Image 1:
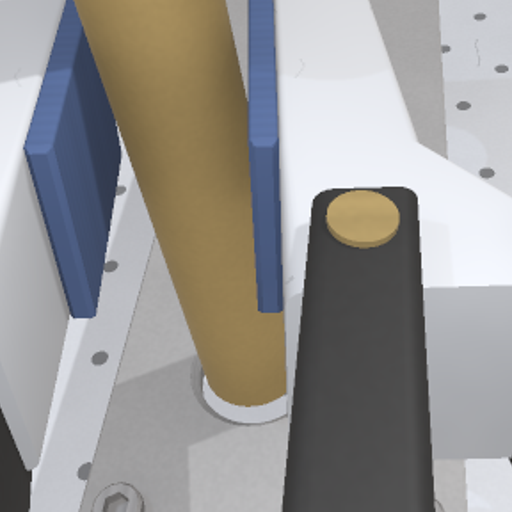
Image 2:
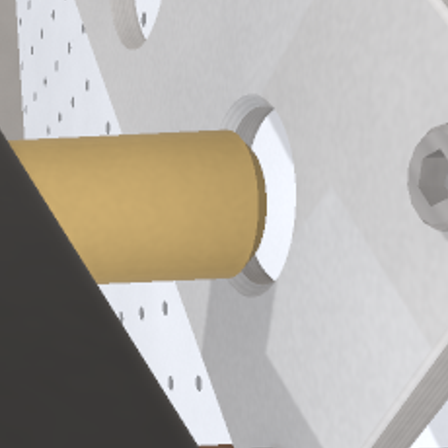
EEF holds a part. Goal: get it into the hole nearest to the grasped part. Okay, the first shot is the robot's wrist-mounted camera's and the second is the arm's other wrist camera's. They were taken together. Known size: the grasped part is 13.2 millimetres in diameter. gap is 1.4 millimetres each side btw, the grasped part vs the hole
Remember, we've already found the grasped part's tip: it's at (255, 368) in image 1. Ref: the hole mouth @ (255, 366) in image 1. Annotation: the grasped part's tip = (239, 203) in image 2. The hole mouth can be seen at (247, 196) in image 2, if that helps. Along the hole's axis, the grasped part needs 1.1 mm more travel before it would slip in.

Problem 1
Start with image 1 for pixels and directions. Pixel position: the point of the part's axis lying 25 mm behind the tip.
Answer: (220, 243)
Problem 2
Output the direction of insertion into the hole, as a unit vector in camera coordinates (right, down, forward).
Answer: [0.16, 0.74, 0.66]
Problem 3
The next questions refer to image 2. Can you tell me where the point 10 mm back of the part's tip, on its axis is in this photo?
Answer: (126, 209)
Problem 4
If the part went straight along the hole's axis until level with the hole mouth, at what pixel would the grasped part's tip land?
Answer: (251, 203)
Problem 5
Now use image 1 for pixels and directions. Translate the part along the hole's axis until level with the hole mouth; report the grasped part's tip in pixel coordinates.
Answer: (256, 373)
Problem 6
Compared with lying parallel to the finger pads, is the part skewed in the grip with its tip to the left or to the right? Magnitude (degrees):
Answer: 7° right
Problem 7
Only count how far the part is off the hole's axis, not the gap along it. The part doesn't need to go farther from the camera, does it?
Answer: Yes, it does.
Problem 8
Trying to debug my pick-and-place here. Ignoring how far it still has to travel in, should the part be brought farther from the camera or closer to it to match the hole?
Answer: Farther
